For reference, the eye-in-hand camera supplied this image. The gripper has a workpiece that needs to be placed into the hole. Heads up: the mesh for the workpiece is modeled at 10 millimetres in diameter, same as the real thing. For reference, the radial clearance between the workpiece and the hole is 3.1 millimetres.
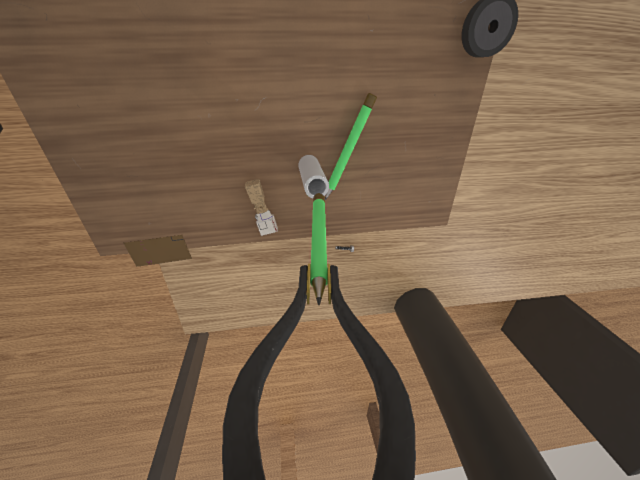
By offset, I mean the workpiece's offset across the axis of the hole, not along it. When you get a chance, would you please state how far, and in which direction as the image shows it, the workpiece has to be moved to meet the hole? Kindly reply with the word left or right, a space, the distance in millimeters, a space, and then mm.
right 1.5 mm
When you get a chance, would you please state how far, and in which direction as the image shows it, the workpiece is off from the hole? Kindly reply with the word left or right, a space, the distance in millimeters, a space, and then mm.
left 1.5 mm
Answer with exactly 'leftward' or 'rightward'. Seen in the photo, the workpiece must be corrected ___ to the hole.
rightward
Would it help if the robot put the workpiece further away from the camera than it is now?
No
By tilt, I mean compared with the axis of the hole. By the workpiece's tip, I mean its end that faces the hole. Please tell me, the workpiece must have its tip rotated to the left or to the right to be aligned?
To the left.
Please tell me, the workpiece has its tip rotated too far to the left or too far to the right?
Too far to the right.
